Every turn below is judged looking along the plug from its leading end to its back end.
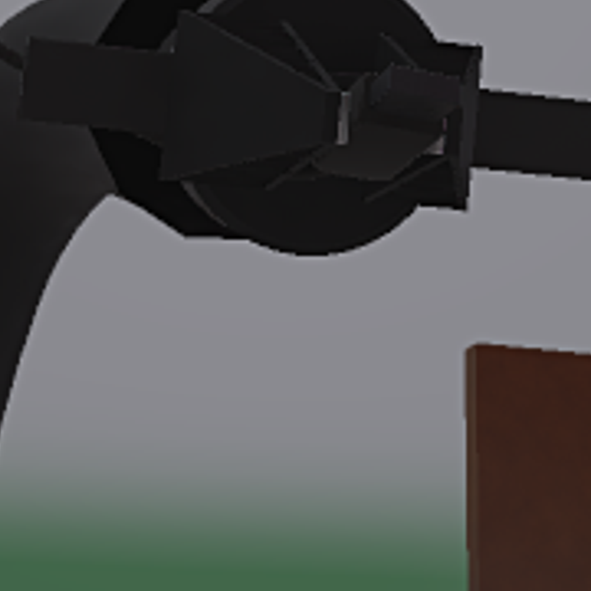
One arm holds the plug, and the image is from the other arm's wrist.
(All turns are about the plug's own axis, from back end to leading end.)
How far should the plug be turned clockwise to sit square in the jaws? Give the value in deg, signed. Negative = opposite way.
-4.6
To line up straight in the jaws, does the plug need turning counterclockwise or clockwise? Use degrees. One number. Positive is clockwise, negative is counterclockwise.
-4.6
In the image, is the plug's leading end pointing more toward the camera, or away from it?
toward
